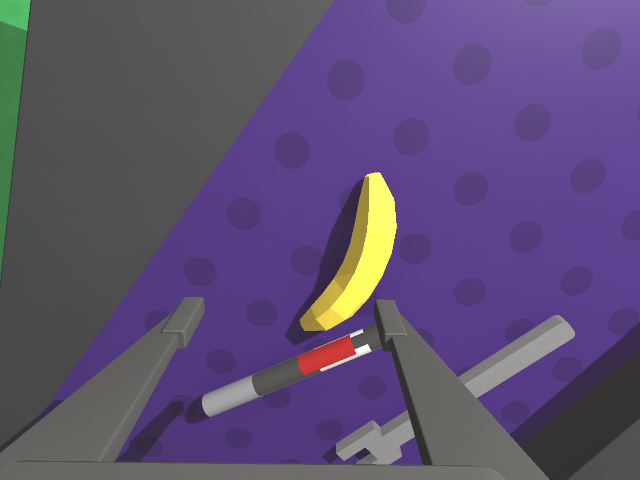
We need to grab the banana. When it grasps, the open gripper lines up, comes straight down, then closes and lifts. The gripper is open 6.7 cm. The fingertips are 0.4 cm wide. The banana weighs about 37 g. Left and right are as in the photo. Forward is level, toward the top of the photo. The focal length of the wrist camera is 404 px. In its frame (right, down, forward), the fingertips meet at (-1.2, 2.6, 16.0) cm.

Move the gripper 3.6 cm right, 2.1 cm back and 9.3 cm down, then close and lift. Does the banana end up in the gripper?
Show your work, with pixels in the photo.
Open fingertips: (303, 262) and (409, 264)
Their height above the table: 0.6 cm
Way in: clear.
The fingers overlap it by 1.6 cm from their tips.
Width at the pads: 2.9 cm
Once gripped, the pads press on it about 20° from head-on.
Weight: about 37 g
Center of mass: (356, 266), 0.1 cm horizontally from the middle of where it's gripped
The pads can hold that.
Answer: Yes.

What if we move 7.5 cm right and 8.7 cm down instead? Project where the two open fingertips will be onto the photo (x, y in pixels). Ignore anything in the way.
(367, 234) and (479, 236)
